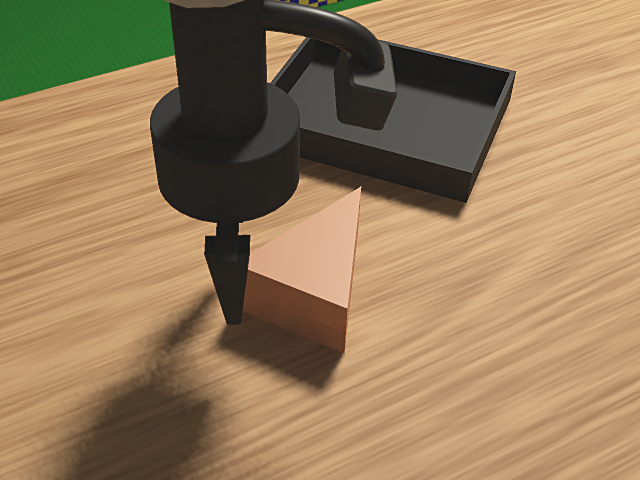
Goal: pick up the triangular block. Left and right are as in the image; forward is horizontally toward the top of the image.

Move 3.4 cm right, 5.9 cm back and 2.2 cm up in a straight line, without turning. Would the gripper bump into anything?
No
